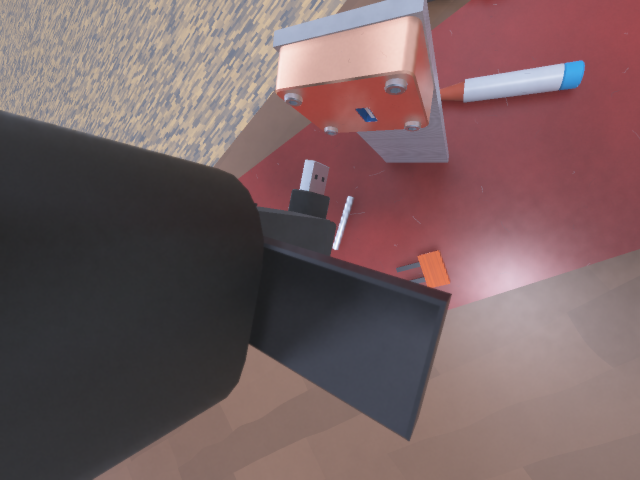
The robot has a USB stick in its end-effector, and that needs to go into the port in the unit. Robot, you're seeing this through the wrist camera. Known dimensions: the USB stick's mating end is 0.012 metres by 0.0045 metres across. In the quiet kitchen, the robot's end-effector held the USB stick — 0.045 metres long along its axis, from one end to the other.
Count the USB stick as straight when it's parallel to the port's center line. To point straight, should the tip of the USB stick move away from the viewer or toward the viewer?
away

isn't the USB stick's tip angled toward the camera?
yes

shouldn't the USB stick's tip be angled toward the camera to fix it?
no

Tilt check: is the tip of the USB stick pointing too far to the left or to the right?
right

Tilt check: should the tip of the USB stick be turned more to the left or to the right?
left

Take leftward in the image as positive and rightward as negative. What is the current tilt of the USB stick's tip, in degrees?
-5°

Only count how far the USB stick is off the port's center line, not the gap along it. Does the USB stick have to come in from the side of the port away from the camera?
Yes

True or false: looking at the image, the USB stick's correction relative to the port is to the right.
True

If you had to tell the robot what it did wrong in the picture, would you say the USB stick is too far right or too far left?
I'd say it's too far left.

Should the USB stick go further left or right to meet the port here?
right
